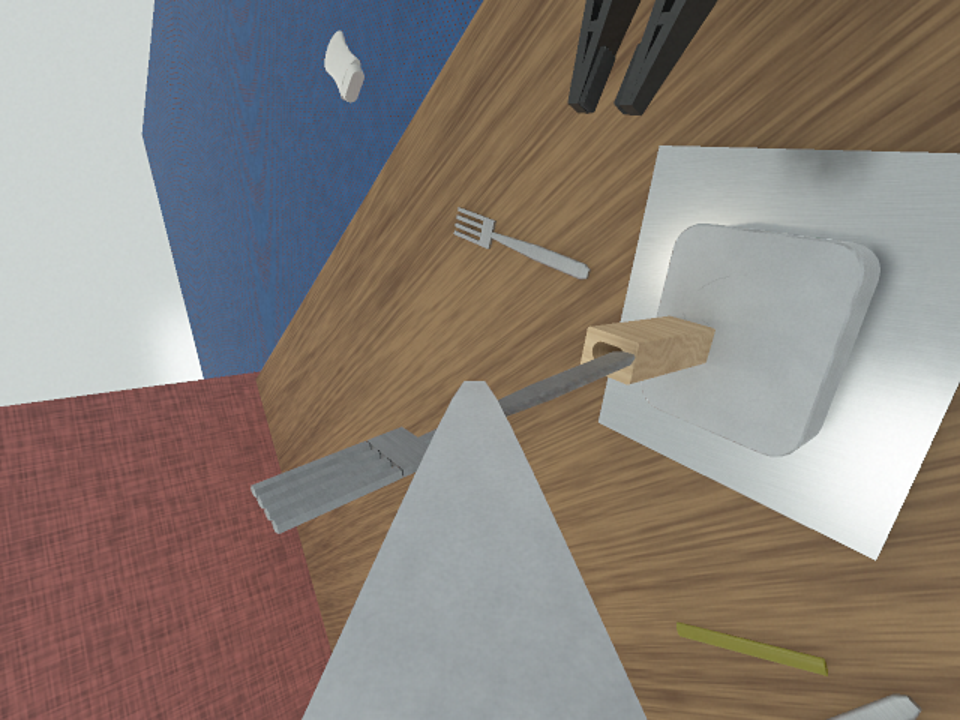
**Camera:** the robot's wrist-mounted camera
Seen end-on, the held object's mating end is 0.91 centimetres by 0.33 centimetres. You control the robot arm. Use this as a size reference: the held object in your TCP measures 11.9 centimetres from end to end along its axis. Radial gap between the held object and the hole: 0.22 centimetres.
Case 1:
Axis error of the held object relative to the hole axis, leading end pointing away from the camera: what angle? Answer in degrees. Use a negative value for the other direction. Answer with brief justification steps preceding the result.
Leading end at (628, 355)
50 mm back along its center line: (514, 403)
If it were straight, that would be at (524, 377)
The difference has a component of 16.9 px further from the camera
At about 2.57 px/mm, that's 16.9 / 2.57 = 6.6 mm
Its tail end leans asin(6.6 / 50) = 8° that way, so its leading end points nearer to the camera
Final answer: -8
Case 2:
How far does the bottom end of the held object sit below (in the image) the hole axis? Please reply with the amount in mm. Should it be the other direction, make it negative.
1.5
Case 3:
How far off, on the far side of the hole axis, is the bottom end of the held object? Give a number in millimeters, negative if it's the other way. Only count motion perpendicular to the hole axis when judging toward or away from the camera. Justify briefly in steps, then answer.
Leading end at (628, 355), hole at (608, 355)
Gap along the axis ≈ 0.4 mm
Pushed straight in, it lands at (628, 355)
Its miss has a component of 20.2 px nearer to the camera
Scale that way ≈ 2.54 px/mm
Offset = 20.2 / 2.54 = 8.0 mm
Final answer: -8.0
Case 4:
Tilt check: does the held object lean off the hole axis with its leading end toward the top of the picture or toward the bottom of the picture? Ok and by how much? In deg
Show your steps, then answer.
Leading end at (628, 355)
50 mm back along its center line: (514, 403)
If it were straight, that would be at (524, 377)
The difference has a component of 23.6 px toward the bottom of the picture
At about 3.67 px/mm, that's 23.6 / 3.67 = 6.4 mm
Its tail end leans asin(6.4 / 50) = 7° that way, so its leading end points toward the top of the picture
Final answer: up, 7 degrees
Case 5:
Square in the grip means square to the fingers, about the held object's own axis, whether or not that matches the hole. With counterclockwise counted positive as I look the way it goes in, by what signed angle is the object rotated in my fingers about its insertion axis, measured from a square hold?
8°
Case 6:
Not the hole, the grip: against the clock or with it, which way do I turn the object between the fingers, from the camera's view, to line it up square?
with
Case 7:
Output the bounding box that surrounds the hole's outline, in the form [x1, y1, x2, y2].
[592, 341, 625, 368]
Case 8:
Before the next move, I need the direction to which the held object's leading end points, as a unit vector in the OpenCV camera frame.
[0.80, -0.27, 0.54]
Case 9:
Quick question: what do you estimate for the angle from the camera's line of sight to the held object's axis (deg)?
41 degrees
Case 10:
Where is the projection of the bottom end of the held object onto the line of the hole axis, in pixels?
(607, 355)
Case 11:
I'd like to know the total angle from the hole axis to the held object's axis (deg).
11 degrees
